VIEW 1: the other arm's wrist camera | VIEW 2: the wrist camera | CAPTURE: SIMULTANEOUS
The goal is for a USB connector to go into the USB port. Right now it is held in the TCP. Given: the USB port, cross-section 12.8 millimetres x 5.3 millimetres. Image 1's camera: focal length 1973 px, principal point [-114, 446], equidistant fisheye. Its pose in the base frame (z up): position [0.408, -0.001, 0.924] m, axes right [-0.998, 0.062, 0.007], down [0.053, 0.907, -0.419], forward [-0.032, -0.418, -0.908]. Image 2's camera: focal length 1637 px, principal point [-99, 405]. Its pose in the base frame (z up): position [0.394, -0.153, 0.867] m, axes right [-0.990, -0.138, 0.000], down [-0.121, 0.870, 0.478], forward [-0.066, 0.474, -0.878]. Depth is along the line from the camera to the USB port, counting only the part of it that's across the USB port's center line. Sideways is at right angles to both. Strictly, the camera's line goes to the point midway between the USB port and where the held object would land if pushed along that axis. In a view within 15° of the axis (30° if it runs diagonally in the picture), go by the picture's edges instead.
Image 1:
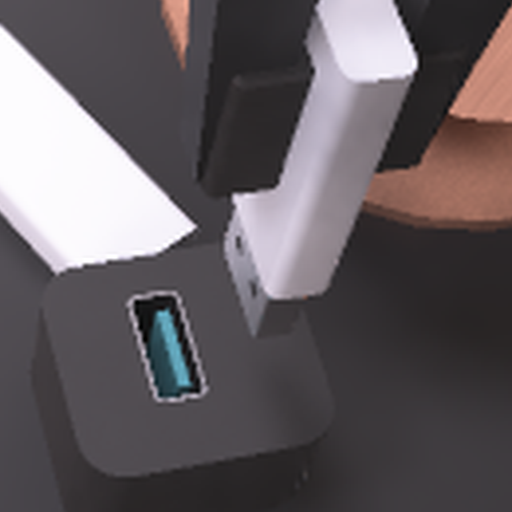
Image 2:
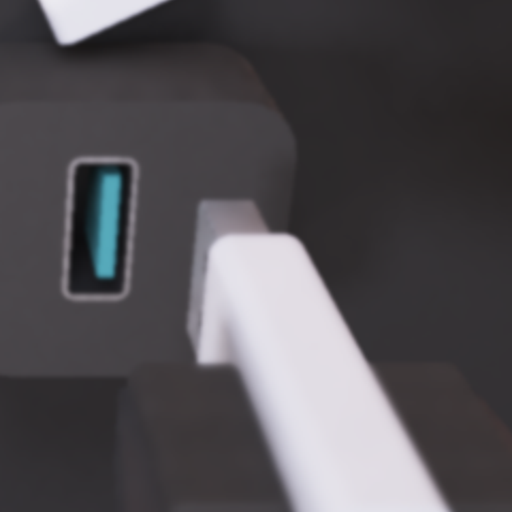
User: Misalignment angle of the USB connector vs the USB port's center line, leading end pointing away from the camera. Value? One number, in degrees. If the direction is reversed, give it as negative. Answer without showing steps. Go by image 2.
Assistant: 0

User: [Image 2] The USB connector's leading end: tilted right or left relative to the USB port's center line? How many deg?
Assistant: 0°

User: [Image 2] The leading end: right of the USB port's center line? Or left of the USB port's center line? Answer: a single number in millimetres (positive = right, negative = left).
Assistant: 8.6

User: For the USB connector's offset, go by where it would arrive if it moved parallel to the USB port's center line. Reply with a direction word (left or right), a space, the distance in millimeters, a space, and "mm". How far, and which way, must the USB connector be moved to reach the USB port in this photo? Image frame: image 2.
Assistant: left 8.6 mm

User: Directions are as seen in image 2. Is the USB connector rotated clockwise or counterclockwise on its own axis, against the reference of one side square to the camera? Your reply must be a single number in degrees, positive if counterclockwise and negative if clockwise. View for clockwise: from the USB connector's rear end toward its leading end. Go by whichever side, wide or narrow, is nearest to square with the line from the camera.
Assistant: -26

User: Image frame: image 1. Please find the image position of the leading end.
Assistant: [257, 289]

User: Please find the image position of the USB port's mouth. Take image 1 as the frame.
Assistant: [167, 345]

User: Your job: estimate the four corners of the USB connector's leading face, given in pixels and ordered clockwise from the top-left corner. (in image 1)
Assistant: [222, 245], [261, 239], [292, 334], [252, 341]

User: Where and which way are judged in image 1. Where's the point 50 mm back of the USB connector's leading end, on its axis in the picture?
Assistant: [353, 8]

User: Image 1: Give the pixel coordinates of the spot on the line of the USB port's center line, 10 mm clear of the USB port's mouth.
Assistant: [179, 302]

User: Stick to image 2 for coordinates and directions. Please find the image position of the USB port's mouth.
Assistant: [99, 230]

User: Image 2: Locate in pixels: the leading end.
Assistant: [219, 266]

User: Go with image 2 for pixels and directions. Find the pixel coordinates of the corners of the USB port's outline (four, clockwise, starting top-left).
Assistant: [73, 161], [134, 161], [124, 295], [66, 295]

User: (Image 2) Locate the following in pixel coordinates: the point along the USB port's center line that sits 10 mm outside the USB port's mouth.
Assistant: [112, 276]

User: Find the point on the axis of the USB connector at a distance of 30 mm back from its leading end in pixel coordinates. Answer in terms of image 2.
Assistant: [295, 445]

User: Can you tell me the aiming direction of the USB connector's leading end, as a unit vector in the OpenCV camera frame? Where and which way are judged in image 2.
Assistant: [0.00, -0.48, 0.88]

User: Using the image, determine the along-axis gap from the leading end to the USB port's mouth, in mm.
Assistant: 9.0 mm

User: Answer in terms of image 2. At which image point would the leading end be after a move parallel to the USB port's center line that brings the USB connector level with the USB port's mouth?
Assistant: [202, 225]

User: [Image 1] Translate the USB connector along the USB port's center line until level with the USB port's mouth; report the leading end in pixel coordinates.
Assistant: [243, 328]
